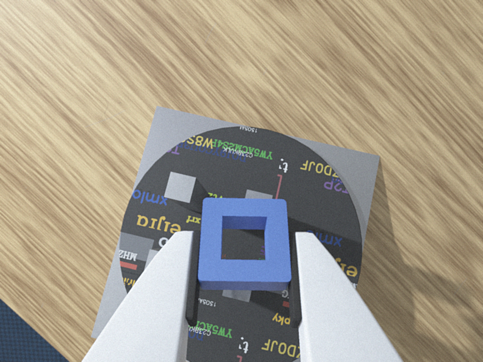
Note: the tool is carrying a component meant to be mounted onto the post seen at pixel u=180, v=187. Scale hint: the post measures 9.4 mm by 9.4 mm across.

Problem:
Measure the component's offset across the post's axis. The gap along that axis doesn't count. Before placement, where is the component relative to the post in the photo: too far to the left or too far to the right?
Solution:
It's too far to the right.
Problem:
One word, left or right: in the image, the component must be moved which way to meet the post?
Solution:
left
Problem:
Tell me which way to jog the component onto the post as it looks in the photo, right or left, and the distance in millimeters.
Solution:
Left, 23 millimeters
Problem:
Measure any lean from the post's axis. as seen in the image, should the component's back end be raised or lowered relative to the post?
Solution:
it should be lowered.
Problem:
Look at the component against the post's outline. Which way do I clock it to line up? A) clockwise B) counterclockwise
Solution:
A
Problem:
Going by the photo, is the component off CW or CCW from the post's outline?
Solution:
It's off 13° CCW.
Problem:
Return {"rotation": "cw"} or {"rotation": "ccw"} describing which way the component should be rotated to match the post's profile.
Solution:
{"rotation": "cw"}
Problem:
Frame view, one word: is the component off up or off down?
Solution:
down
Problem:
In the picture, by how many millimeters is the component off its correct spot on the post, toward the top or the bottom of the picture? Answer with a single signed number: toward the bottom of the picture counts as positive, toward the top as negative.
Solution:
+21 mm
